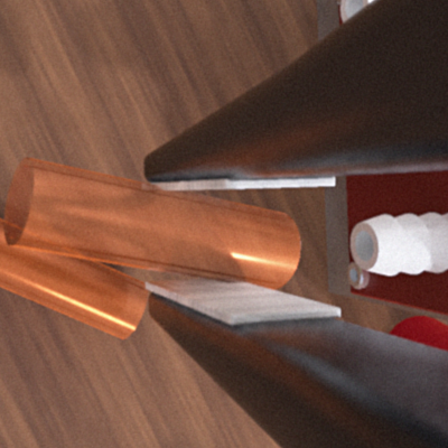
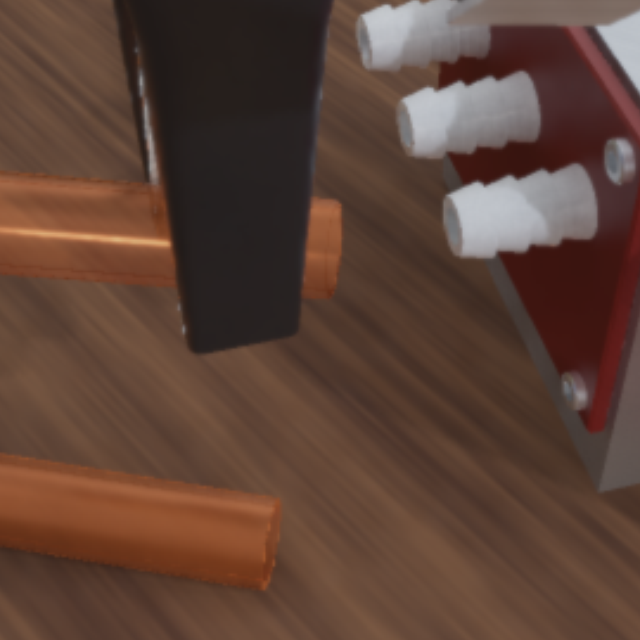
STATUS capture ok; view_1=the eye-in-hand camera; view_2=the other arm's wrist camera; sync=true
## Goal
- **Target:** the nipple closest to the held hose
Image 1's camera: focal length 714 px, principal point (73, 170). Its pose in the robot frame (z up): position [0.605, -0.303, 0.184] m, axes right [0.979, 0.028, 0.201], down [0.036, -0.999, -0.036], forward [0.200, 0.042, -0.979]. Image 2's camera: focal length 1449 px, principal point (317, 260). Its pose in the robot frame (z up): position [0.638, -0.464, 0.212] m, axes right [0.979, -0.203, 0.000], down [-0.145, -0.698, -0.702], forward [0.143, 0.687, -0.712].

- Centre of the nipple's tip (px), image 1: (364, 246)
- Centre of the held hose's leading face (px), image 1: (275, 251)
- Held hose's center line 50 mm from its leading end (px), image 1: (35, 204)
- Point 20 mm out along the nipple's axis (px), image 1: (272, 250)
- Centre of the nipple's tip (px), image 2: (452, 226)
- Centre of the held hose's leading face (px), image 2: (333, 249)
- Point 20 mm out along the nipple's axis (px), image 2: (328, 249)
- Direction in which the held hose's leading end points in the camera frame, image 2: [0.99, 0.08, 0.14]
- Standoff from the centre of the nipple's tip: 19 mm
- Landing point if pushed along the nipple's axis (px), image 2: (452, 227)
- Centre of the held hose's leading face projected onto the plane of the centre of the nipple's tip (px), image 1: (364, 246)

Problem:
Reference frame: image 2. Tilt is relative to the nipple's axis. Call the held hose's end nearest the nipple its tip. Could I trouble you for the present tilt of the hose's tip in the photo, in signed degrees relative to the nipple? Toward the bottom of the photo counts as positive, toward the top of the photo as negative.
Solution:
+15°

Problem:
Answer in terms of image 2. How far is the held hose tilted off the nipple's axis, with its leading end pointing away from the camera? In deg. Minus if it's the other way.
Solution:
-2

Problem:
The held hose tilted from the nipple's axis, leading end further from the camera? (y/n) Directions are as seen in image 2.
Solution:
No
